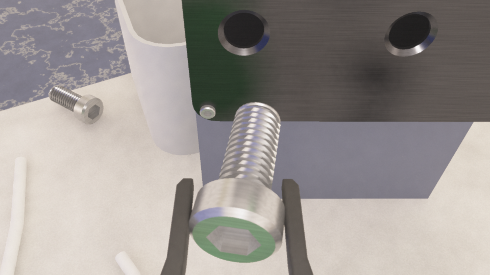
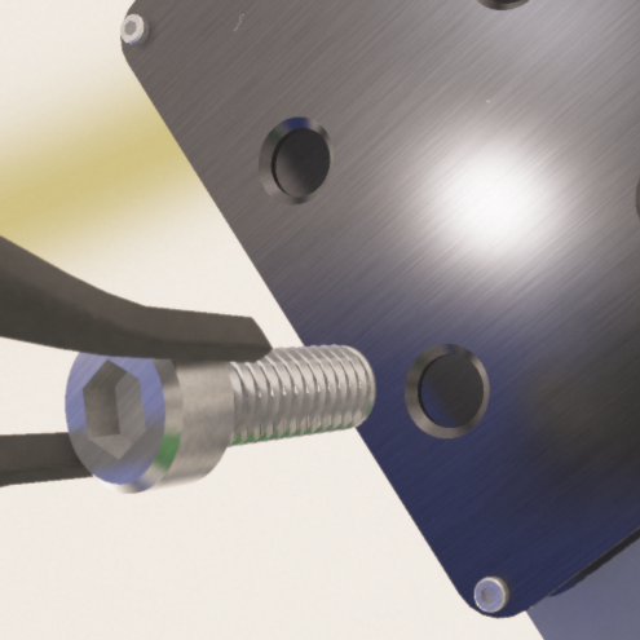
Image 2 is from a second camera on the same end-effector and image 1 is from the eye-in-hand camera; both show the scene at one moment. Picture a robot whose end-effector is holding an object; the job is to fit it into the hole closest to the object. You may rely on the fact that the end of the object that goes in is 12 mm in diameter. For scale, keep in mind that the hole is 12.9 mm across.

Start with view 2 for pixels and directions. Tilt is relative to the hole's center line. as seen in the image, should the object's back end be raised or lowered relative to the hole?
it should be raised.
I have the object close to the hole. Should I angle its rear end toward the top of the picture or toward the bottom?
Top
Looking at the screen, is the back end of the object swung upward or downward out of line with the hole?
downward
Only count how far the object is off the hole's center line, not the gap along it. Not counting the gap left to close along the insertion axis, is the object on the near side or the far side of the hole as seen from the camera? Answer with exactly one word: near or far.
near
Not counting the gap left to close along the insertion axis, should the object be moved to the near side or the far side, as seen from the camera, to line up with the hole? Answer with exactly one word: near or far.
far
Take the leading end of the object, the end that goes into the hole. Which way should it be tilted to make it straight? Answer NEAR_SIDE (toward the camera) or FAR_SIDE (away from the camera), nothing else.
FAR_SIDE
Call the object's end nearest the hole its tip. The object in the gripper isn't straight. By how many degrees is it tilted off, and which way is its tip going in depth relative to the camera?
9°, tip toward the camera
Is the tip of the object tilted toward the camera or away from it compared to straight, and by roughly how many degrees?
Toward the camera, 9°
